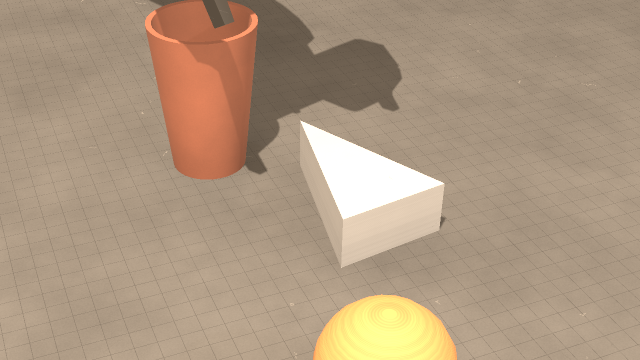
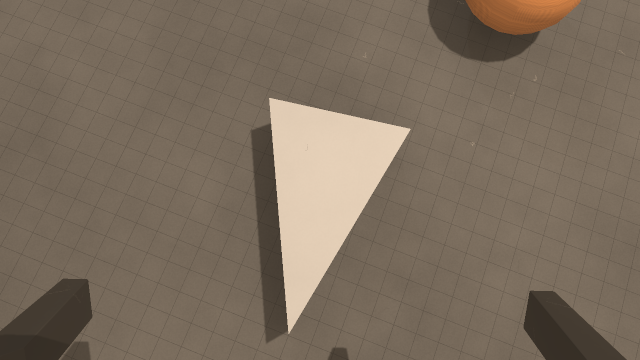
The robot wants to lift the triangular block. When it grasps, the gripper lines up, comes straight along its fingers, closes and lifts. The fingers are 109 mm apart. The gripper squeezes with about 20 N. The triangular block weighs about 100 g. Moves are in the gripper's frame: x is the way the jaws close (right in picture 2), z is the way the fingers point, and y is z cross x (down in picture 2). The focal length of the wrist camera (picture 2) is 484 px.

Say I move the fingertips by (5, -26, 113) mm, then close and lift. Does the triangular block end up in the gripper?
No.
